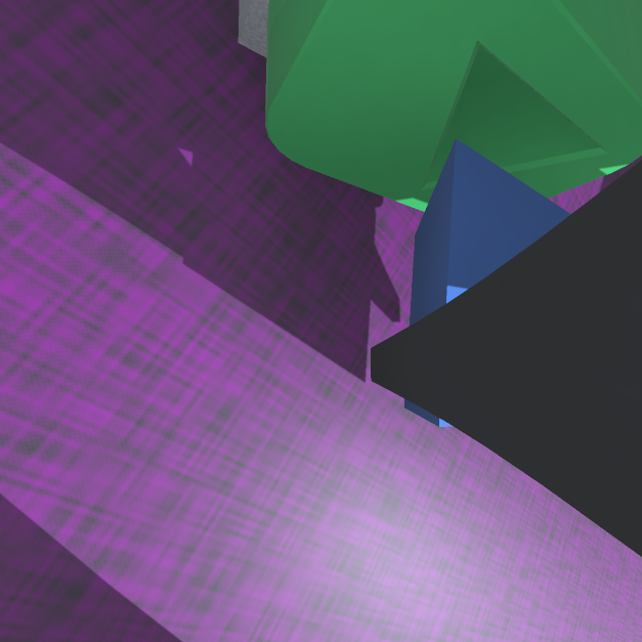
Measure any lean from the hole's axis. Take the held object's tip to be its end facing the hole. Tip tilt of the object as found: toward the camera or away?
As found, the tip is tilted 2° away from the camera.
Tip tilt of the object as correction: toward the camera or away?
As correction, the tip should be tilted 2° toward the camera.
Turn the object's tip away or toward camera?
toward
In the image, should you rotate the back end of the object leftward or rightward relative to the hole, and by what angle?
Rightward, 2°
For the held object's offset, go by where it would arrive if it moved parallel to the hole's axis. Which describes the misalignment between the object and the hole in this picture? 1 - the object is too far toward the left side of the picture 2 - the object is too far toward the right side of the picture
1
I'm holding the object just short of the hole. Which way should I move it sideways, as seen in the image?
Right.
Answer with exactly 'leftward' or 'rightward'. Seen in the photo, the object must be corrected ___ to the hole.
rightward
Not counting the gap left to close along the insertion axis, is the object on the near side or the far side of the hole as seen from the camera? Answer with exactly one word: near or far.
far
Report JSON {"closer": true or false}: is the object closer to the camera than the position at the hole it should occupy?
{"closer": false}
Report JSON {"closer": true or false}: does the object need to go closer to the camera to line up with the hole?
{"closer": true}
